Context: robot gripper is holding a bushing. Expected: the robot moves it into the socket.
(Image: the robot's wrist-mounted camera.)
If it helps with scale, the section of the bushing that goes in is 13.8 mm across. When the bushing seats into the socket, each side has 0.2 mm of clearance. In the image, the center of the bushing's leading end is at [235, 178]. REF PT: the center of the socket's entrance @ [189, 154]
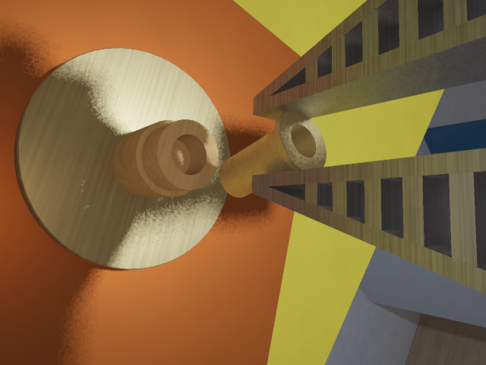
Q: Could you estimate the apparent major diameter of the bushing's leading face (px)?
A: 40
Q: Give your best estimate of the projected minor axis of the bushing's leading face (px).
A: 30
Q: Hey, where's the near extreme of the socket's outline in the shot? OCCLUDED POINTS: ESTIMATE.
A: [172, 156]
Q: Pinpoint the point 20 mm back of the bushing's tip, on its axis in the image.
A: [275, 156]
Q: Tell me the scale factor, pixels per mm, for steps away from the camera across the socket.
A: 2.5
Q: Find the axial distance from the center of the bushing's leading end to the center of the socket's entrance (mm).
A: 11.4
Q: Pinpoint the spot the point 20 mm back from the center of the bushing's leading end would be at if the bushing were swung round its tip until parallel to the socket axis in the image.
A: [278, 173]
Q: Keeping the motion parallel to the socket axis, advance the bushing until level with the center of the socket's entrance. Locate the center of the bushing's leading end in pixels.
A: [216, 180]
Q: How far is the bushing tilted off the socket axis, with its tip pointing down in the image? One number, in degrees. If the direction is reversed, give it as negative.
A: 15
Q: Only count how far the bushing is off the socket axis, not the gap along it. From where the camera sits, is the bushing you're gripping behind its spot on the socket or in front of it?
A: Behind
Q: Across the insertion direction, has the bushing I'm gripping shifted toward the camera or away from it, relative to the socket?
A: It has shifted away from the camera.
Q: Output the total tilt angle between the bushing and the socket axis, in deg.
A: 15
